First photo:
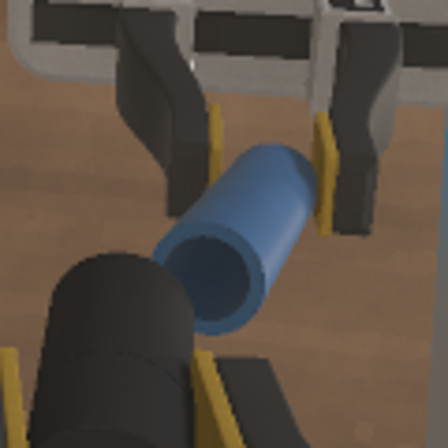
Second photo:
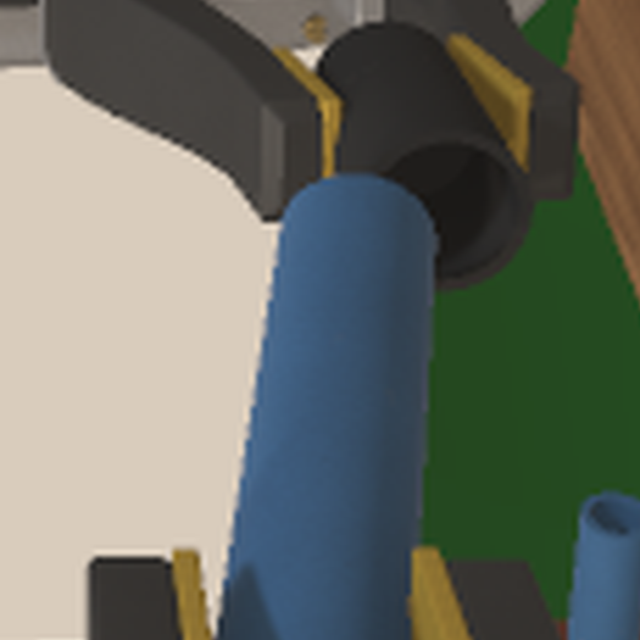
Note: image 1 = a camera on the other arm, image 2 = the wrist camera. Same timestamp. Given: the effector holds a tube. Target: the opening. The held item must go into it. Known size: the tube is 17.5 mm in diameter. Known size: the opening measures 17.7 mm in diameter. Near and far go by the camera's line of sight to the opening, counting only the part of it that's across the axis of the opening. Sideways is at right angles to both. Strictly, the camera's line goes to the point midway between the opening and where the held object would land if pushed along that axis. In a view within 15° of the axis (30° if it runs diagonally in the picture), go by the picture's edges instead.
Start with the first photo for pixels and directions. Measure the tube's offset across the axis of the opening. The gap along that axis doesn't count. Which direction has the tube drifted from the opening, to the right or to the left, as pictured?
It has drifted to the right.
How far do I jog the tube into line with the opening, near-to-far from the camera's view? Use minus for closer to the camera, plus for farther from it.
+1.1 mm
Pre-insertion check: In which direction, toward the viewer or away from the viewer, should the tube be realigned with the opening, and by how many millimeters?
Away from the viewer, 1.1 mm
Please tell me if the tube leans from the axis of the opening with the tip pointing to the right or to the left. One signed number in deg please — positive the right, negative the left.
-11
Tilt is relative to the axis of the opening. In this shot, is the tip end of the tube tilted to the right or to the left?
It's tilted to the left.
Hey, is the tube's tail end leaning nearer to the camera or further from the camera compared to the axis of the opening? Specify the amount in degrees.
13° further
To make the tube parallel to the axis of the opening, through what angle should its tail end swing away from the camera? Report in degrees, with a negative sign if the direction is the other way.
-13
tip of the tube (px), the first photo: (206,278)
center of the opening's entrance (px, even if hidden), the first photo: (121,316)
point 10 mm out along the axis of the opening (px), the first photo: (124,283)
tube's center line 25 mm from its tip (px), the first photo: (232,241)
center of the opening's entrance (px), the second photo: (444,211)
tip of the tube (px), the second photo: (357,238)
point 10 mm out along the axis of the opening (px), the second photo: (461,245)
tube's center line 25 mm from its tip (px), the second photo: (342,377)
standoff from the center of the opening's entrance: 11.3 mm
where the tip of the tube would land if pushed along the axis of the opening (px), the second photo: (342,200)
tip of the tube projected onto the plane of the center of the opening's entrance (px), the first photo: (207,316)
